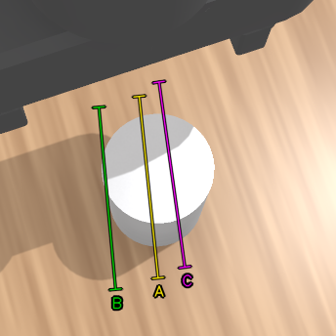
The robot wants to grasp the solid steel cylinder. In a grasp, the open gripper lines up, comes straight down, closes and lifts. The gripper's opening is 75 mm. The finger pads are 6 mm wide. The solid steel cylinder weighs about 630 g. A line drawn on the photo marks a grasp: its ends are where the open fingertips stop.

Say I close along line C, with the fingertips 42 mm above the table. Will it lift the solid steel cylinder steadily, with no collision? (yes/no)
yes
